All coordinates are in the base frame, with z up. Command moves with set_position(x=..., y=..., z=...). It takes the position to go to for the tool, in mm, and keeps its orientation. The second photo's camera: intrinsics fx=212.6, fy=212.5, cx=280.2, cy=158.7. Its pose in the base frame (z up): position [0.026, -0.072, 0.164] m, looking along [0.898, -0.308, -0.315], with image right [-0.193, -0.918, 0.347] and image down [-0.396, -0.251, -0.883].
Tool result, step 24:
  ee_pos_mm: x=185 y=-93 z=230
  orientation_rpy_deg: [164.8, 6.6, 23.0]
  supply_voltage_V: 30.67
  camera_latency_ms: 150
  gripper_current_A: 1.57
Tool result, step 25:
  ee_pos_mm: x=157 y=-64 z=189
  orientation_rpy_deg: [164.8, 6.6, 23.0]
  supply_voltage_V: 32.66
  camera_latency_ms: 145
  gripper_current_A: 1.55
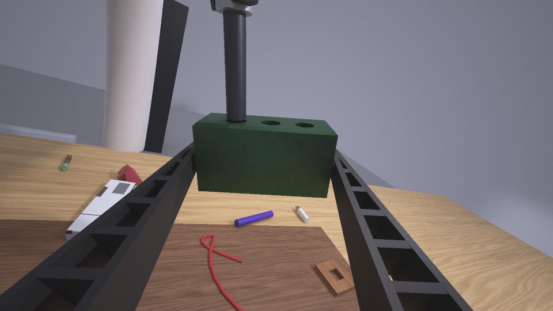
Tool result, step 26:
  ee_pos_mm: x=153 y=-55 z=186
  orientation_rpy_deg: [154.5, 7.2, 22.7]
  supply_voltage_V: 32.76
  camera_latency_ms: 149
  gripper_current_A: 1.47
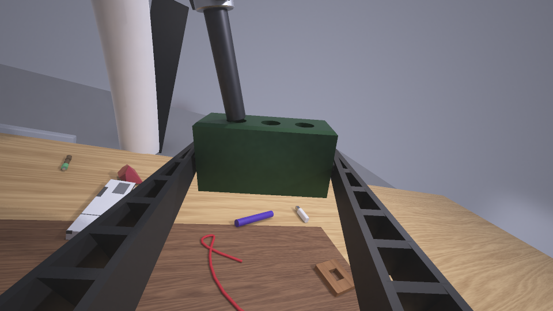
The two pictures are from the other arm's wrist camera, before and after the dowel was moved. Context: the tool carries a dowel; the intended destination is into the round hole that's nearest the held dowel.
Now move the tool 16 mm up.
set_position(x=153, y=-55, z=202)
